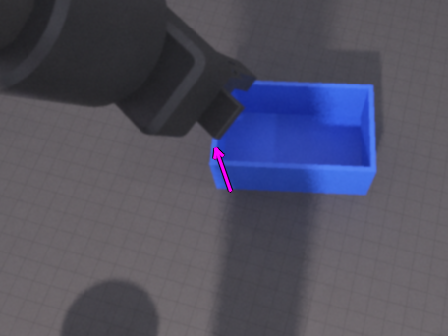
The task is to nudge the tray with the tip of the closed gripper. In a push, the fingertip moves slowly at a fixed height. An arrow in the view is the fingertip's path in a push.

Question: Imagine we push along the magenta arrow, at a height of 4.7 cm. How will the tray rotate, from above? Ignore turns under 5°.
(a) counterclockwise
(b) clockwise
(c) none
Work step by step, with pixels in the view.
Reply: The push goes from (230, 190) to (216, 149).
In the view, it goes mostly up.
The center of mass is at (293, 140). Projected to the push's height, it's at (294, 128).
The push's line passes left of the center of mass.
Pushing up, left of the center of mass, turns it clockwise.
Answer: b
